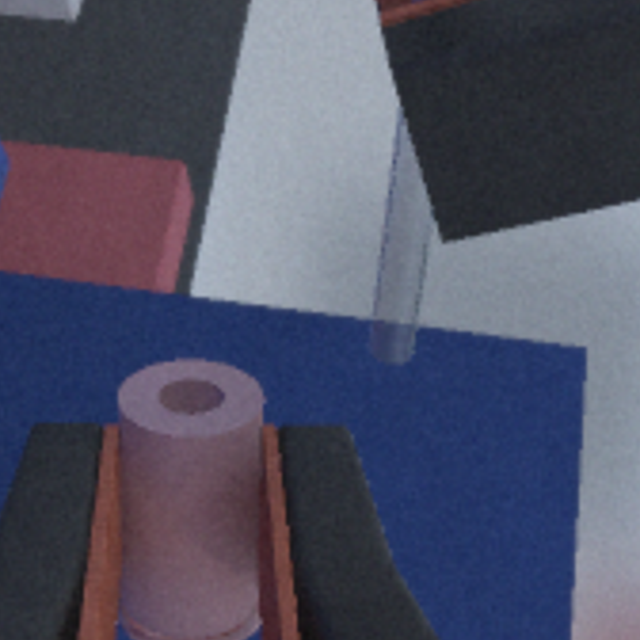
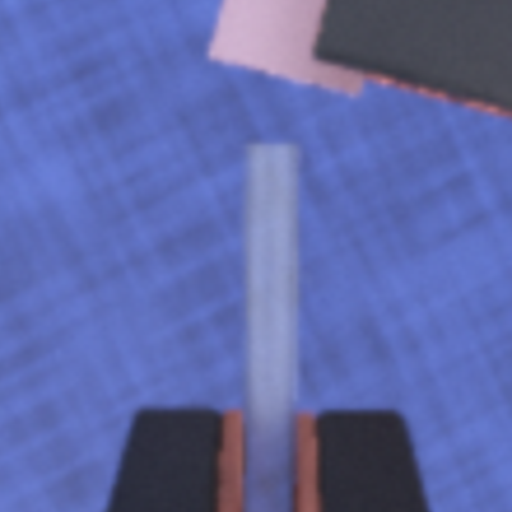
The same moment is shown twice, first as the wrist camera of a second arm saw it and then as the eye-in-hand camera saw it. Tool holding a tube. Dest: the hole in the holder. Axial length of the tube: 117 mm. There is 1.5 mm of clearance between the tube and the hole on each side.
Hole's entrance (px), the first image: (190, 396)
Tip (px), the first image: (390, 348)
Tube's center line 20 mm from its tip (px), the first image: (408, 222)
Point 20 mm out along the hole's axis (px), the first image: (192, 254)
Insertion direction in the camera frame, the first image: [-0.02, 0.92, 0.39]
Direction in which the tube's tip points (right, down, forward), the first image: [-0.02, 0.80, 0.60]
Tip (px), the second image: (272, 144)
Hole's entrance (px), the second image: (284, 76)
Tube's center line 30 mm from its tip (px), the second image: (269, 432)
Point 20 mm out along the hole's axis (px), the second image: (243, 237)
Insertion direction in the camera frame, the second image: [0.25, -0.97, 0.00]
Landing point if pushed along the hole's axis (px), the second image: (289, 76)
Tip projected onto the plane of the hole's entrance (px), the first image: (386, 399)

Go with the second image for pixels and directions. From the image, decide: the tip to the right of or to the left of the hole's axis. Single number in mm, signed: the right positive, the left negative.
0.5

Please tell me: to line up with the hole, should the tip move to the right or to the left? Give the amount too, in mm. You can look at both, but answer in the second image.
Left, 0.5 mm

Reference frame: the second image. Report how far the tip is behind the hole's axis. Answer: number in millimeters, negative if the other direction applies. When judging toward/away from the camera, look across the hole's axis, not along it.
-25.1

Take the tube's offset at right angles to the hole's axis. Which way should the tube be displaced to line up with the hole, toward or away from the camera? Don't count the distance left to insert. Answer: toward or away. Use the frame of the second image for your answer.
away

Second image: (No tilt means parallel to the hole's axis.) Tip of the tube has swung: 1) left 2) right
1
